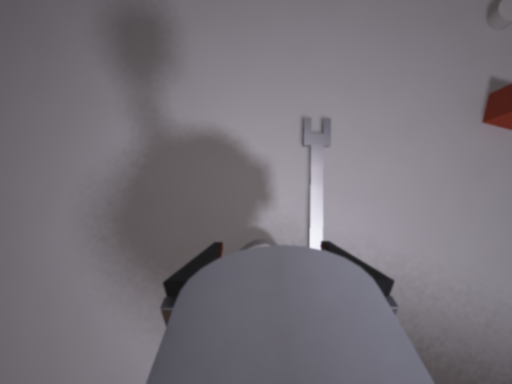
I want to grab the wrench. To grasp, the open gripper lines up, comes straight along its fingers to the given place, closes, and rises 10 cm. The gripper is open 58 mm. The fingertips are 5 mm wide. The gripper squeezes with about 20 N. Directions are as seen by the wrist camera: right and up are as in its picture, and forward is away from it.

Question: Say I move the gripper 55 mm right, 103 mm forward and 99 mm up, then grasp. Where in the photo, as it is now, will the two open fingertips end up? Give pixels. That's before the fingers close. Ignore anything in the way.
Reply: (289, 127) and (345, 126)

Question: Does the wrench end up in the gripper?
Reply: No.
